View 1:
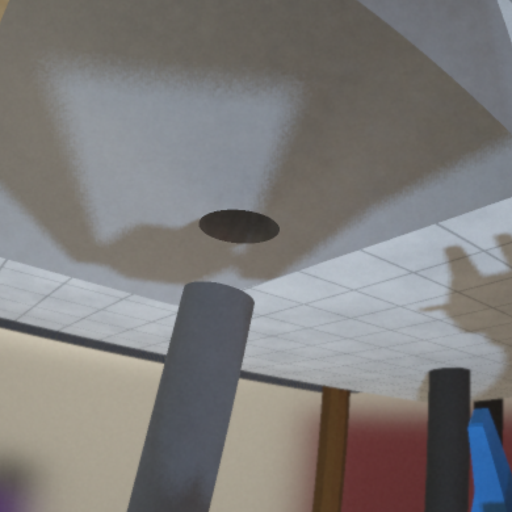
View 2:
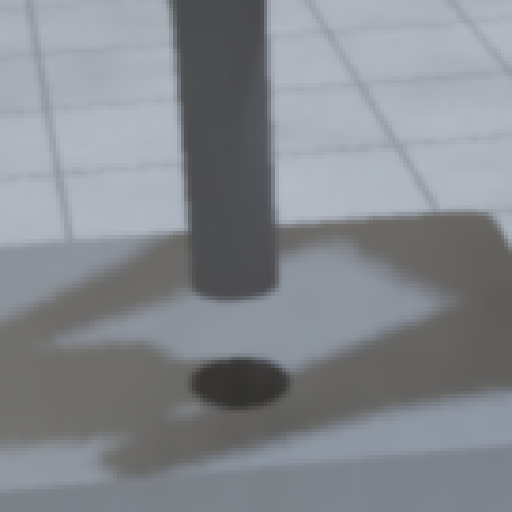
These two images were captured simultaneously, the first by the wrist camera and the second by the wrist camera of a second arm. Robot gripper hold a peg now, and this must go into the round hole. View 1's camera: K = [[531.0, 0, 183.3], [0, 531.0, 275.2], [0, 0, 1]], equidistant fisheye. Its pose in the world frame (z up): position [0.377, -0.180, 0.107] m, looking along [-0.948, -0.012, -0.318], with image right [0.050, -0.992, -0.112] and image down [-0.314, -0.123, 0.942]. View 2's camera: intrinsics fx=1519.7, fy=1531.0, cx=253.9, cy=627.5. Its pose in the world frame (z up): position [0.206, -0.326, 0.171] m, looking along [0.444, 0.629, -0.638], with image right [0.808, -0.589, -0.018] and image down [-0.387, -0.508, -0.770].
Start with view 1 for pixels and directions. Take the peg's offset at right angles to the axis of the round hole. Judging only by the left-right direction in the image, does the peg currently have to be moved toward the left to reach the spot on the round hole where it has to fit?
No

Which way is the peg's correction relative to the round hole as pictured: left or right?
Right

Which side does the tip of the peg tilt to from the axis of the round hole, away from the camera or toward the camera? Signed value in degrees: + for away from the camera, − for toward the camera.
+3

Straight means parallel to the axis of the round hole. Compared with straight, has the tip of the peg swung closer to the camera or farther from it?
farther

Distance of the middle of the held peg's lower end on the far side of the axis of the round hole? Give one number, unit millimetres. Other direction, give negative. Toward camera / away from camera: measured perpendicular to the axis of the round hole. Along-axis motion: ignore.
-1.5

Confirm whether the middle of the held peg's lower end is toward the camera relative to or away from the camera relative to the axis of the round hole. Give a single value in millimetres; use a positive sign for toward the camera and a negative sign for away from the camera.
+1.5

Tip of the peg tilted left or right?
Right

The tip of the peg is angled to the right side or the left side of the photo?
It is angled to the right side.
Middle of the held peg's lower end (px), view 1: [218, 296]
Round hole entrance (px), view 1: [239, 227]
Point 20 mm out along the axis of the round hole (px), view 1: [227, 353]
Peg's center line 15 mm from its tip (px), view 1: [196, 395]
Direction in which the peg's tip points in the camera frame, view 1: [0.23, -0.90, 0.36]
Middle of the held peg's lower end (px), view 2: [235, 285]
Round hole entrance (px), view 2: [240, 382]
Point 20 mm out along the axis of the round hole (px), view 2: [236, 232]
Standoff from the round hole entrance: 11.9 mm
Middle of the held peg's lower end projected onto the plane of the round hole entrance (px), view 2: [237, 371]
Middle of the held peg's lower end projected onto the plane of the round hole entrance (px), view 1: [225, 222]
